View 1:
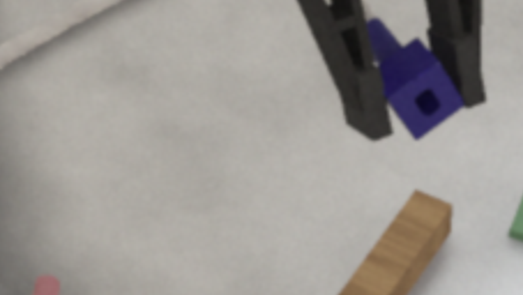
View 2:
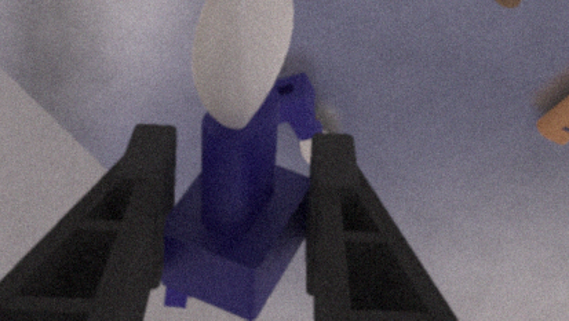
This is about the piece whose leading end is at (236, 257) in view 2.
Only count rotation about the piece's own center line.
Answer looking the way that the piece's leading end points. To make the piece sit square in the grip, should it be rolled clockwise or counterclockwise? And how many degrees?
24° counterclockwise
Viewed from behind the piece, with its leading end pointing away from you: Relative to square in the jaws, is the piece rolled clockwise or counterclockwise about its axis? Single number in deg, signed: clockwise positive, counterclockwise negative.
24
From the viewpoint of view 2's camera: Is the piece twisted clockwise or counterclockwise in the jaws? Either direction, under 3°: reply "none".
Clockwise
